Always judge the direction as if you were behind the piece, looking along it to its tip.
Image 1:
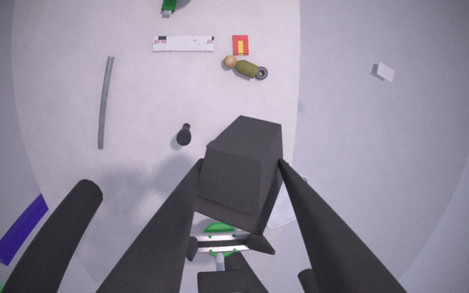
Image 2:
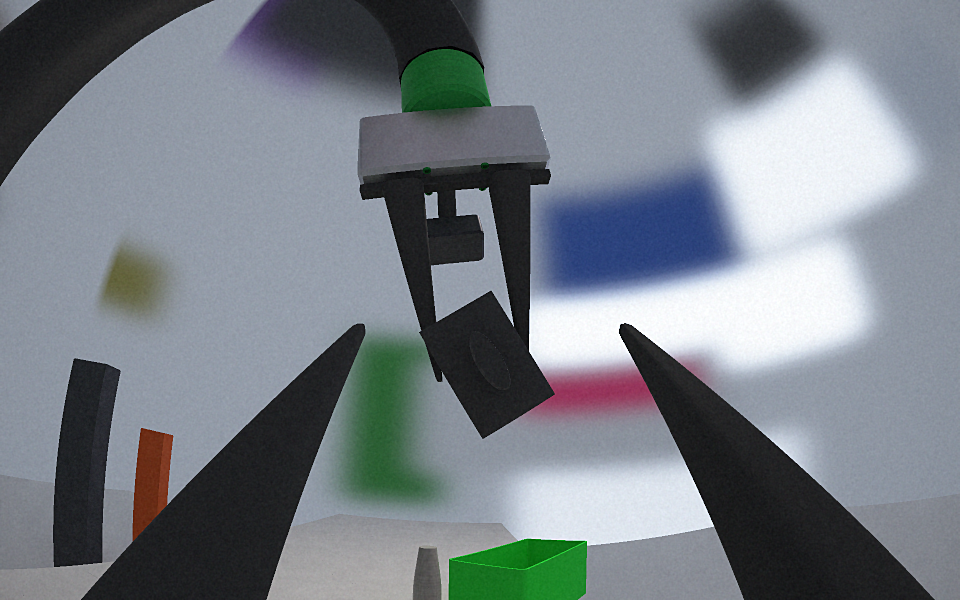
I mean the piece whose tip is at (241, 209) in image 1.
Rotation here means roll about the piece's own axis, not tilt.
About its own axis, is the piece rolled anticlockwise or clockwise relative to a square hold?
Clockwise
